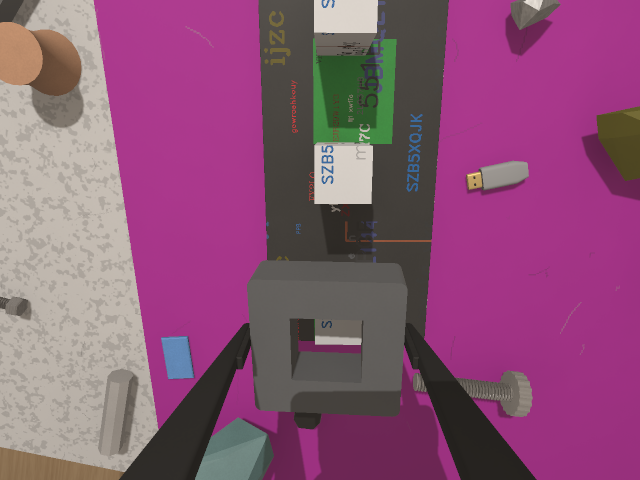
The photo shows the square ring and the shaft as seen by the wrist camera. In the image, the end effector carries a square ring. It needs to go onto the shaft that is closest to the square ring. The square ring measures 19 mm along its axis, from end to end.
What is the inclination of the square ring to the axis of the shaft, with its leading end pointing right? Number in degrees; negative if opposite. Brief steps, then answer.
Leading end at (329, 324)
10 mm back along its center line: (327, 337)
If it were straight, that would be at (329, 336)
The difference has a component of 1.7 px left
At about 2.52 px/mm, that's 1.7 / 2.52 = 0.7 mm
Its rear end leans asin(0.7 / 10) = 4° that way, so its leading end points right
Final answer: 4
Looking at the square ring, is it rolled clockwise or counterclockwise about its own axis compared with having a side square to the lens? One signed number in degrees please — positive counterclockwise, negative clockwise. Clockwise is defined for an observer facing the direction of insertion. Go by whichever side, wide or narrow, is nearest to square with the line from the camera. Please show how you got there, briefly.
Across its leading end, its midline runs from (262, 322) to (398, 327)
Square to the camera, that would run from (262, 316) to (397, 333)
So it's rolled about 6° counterclockwise
Final answer: 6
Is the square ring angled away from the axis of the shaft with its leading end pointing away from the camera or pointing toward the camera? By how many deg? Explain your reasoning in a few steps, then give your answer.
If it were straight, the square ring would be seen about 27° from end-on
It's seen about 31° from end-on
Its rear end leans 31 - 27 = 4° away from the camera, so its leading end points toward the camera
Final answer: toward, 4 degrees
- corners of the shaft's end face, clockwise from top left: (314, 296), (368, 296), (366, 344), (314, 344)
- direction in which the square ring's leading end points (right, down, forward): [0.07, -0.30, 0.95]
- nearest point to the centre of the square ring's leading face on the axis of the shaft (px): (341, 327)
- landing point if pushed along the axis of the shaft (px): (329, 318)
